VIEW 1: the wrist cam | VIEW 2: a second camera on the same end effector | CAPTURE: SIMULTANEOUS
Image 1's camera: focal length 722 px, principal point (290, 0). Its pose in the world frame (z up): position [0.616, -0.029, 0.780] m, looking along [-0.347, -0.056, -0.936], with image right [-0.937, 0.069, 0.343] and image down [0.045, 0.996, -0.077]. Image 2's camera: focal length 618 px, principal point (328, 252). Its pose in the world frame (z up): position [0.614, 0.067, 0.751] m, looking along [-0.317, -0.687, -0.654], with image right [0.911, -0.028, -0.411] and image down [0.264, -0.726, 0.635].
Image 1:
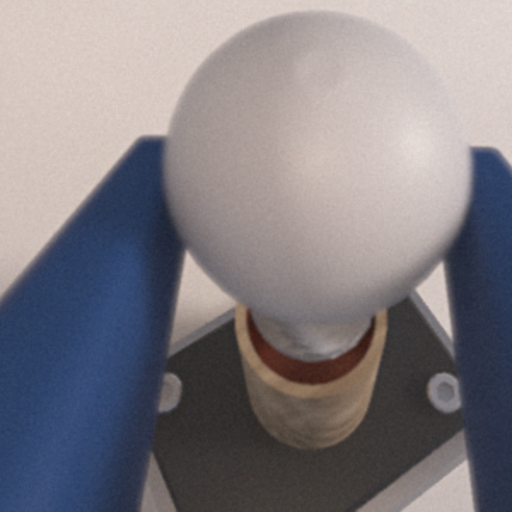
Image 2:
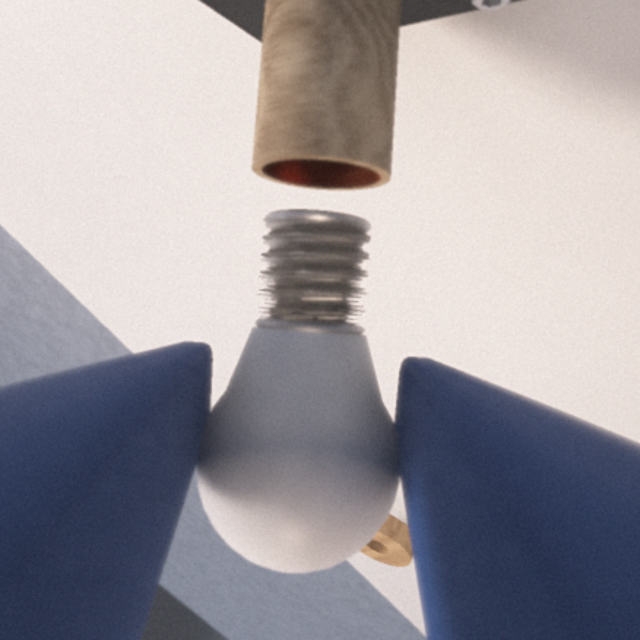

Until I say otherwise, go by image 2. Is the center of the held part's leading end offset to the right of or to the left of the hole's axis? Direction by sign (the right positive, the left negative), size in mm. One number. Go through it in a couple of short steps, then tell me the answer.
Leading end at (318, 219), hole at (321, 174)
Gap along the axis ≈ 7.0 mm
Pushed straight in, it lands at (321, 174)
Its miss has a component of 0.1 px to the right
Scale that way ≈ 6.48 px/mm
Offset = 0.1 / 6.48 = 0.0 mm
Final answer: 0.0

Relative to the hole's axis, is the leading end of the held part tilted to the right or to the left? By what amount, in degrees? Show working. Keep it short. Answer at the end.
Leading end at (318, 219)
50 mm back along its center line: (291, 562)
If it were straight, that would be at (293, 562)
The difference has a component of 2.1 px to the left
At about 6.97 px/mm, that's 2.1 / 6.97 = 0.3 mm
Its rear end leans asin(0.3 / 50) = 0° that way
Final answer: 0 deg

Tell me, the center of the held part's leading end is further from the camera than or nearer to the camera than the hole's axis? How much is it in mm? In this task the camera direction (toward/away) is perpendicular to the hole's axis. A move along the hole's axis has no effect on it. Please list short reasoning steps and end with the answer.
Image 2: leading end at (318, 219), hole at (321, 174)
Image 1: leading end at (311, 297), hole at (310, 314)
Let g be the gap along the axis, d the offset away from image 2's camera, and s the offset to the right in image 2
s ≈ 0.0 mm
In image 2 it looks 6.7 mm out along the axis: 0.97 g + 0.24 d = 6.7
In image 1 it looks 2.1 mm out along the axis: 0.33 g + 0.94 d = 2.1
Solving: g = 7.0 mm, d = -0.2 mm
Final answer: 0.2 mm nearer

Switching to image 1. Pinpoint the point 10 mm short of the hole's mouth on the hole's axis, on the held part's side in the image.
(311, 286)

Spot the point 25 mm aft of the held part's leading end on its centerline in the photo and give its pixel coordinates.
(314, 210)

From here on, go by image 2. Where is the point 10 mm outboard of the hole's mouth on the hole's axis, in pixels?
(316, 238)

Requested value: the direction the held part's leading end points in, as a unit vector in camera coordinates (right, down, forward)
[0.07, -0.99, 0.12]

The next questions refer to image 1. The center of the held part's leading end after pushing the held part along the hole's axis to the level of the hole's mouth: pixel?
(310, 316)

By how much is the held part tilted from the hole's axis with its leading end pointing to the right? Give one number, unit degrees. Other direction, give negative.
0

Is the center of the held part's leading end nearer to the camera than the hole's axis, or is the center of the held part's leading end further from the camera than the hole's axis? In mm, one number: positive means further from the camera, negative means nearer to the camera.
-0.3
